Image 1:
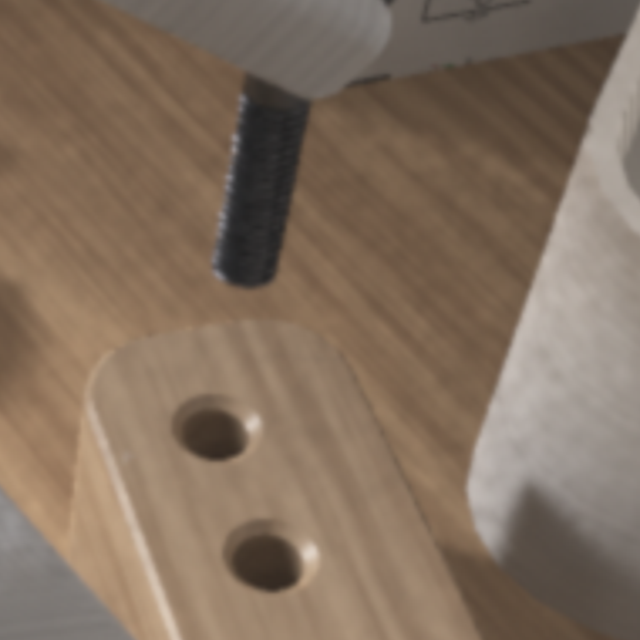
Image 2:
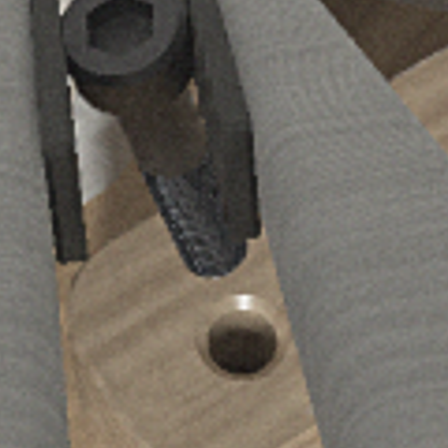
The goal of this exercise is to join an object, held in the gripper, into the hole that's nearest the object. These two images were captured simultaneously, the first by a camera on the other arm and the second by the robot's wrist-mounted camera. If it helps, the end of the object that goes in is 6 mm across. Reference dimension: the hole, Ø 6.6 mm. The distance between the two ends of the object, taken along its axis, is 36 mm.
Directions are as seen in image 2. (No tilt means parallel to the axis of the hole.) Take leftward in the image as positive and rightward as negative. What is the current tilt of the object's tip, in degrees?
-10°
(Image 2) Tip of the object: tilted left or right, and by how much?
Right by 10°
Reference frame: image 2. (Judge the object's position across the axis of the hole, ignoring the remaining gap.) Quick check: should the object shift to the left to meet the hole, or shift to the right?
It should shift to the right.
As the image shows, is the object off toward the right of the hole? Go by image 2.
No
